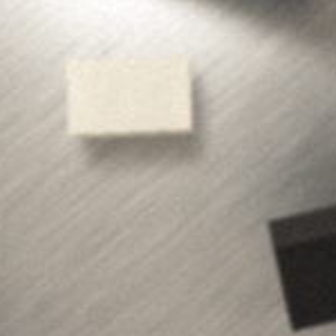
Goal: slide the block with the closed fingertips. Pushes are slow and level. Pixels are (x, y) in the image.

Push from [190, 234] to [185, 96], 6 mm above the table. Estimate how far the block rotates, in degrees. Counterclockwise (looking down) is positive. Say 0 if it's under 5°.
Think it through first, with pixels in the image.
In the image, it goes mostly up.
The center of mass is at [132, 98].
The push's line passes right of the center of mass.
Pushing up, right of the center of mass, turns it counterclockwise.
Answer: 27
